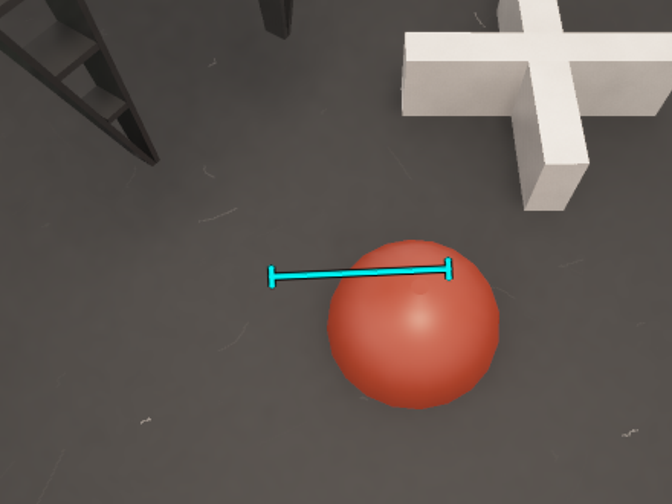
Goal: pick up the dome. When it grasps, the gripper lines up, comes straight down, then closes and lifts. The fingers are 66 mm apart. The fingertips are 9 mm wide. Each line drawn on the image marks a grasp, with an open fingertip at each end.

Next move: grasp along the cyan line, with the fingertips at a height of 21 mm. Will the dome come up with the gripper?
No.
